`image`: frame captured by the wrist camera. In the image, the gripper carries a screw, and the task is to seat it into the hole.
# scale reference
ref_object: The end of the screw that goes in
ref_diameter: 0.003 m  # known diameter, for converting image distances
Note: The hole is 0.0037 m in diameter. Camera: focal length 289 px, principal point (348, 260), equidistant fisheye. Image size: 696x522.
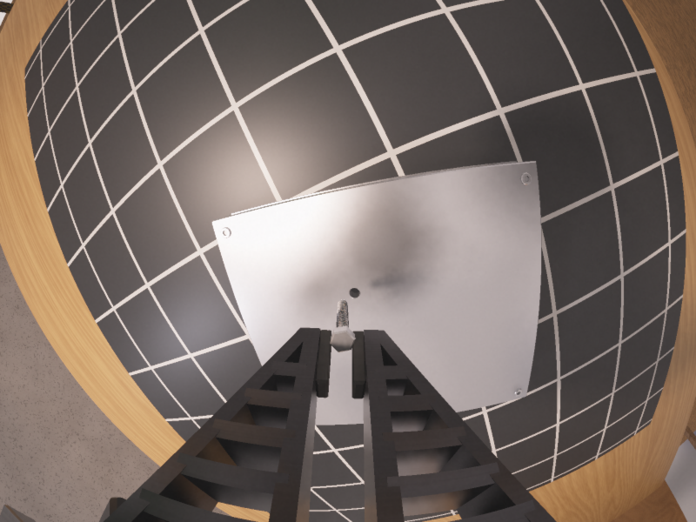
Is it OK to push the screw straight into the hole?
Not yet. Swing the screw's back end 5.1° left and 10.4° away from the camera, pivoting on its tip. Move the screw 2.8 mm right and 3.3 mm away from the camera. Then push it straight in.
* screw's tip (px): (342, 304)
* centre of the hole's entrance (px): (354, 293)
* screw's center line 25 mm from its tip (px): (342, 340)
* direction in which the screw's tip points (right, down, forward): [-0.01, -0.16, 0.99]
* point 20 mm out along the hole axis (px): (348, 322)
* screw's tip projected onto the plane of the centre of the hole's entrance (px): (349, 282)
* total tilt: 11.6°
